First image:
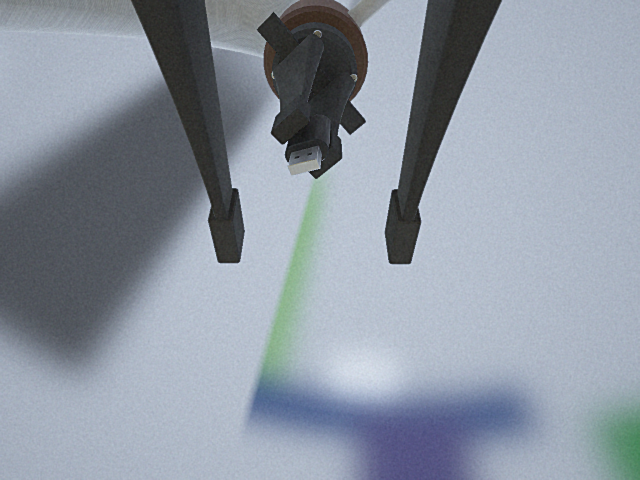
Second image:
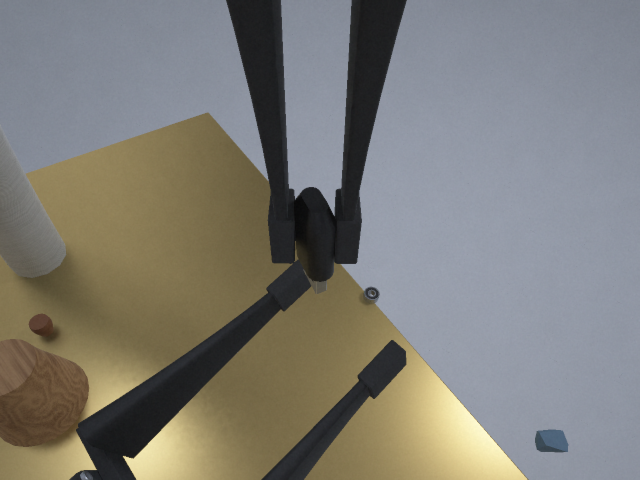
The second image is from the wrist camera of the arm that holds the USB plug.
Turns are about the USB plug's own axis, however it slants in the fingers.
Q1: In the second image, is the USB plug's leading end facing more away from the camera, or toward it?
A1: away
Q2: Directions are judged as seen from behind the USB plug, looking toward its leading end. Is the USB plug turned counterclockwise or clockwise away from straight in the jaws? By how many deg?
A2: counterclockwise, 25 degrees
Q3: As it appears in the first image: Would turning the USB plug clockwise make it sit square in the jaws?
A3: no
